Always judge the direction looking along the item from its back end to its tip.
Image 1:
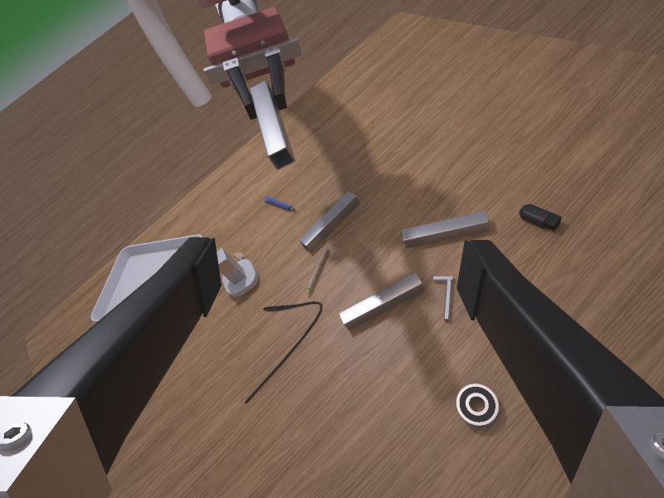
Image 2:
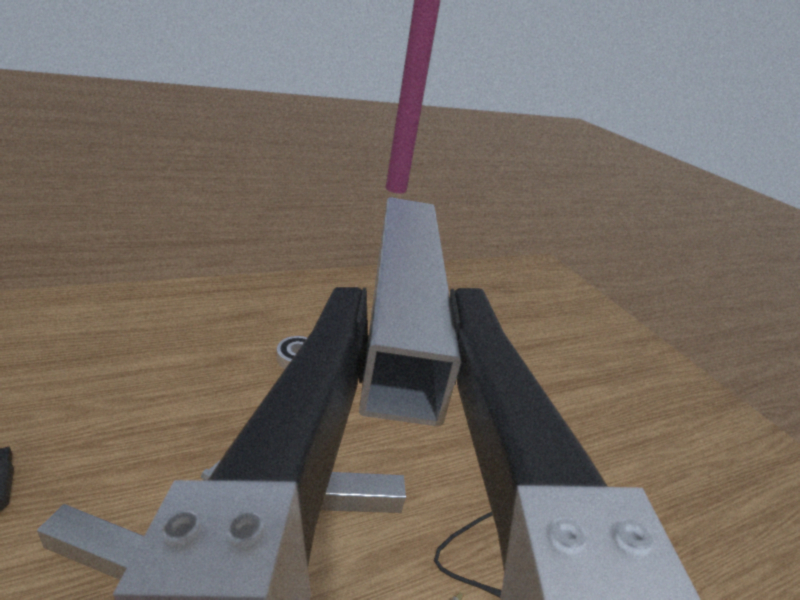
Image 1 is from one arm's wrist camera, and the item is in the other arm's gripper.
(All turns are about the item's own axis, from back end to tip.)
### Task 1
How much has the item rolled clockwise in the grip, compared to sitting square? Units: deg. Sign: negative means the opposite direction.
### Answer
9.5
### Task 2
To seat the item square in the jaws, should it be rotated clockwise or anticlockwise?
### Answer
anticlockwise
